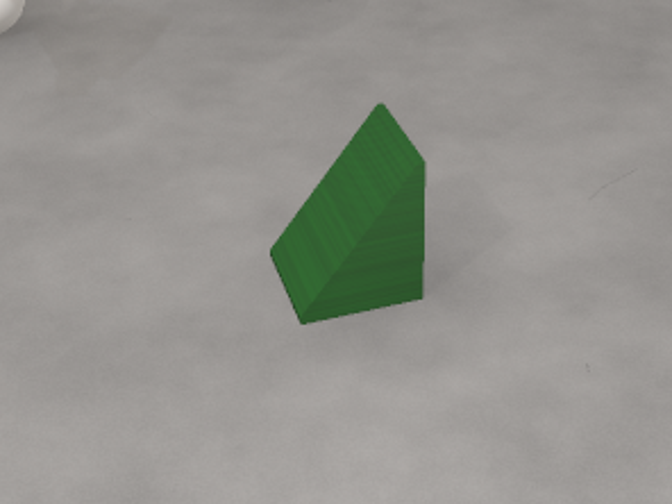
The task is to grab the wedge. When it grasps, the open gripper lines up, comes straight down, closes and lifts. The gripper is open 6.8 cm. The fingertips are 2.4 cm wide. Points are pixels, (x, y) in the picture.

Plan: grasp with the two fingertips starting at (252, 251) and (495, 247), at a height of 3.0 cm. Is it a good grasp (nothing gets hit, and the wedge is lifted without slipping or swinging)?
No.
